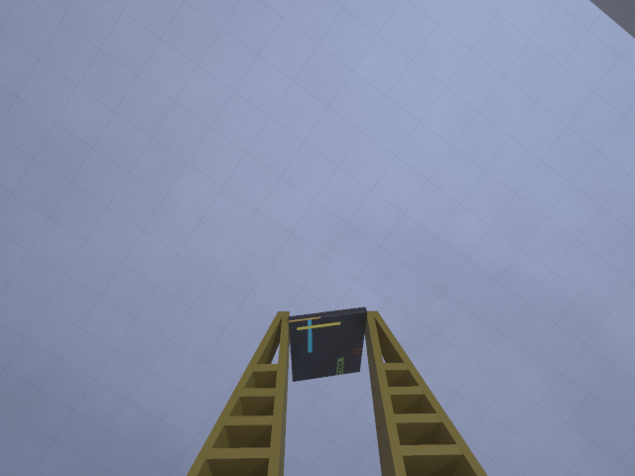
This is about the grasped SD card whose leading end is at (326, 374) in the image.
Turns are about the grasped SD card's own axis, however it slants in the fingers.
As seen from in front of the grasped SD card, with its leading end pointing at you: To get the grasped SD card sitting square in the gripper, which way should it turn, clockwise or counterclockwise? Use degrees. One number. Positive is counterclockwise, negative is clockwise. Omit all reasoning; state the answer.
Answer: 8.6
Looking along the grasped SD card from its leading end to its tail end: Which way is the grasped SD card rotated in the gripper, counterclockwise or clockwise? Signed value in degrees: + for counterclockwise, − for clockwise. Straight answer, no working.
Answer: -8.6
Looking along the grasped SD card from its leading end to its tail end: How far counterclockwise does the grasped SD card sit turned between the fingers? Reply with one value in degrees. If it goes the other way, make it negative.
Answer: -8.6
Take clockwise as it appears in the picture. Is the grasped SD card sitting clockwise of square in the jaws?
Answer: no
